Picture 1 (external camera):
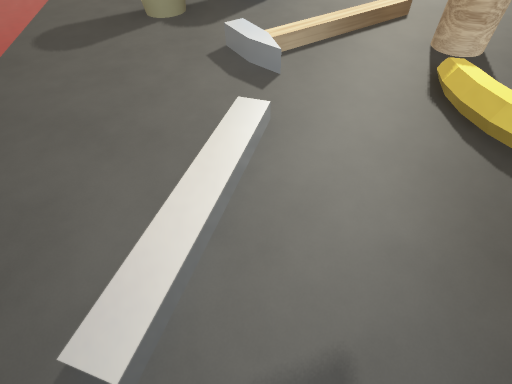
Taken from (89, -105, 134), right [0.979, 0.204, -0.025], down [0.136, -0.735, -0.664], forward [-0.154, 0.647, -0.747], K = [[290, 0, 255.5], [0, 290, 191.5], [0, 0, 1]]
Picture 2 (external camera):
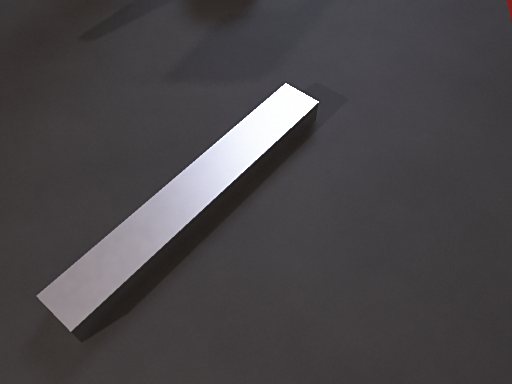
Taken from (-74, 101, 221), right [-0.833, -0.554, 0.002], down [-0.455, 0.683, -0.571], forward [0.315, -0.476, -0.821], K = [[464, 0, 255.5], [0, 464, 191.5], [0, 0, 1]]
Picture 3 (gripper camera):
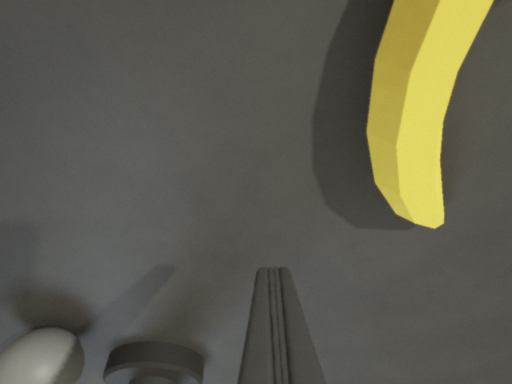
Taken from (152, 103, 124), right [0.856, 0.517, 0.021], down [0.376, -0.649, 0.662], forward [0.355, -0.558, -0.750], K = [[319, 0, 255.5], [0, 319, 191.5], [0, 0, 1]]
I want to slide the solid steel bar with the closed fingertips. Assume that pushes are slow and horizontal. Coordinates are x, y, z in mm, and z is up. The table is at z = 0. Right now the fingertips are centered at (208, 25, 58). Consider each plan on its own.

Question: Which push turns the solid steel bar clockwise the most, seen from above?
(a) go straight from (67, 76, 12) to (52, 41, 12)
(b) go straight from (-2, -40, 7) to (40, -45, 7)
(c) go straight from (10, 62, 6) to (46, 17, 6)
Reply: (c)

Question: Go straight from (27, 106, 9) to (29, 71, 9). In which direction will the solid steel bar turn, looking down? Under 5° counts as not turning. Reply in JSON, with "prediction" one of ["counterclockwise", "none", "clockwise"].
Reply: {"prediction": "none"}

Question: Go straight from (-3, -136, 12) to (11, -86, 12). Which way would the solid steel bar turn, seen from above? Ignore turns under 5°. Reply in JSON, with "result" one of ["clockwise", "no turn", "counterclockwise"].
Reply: {"result": "no turn"}

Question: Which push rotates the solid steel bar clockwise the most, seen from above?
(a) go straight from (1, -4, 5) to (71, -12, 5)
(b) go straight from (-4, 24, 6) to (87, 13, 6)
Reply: (b)
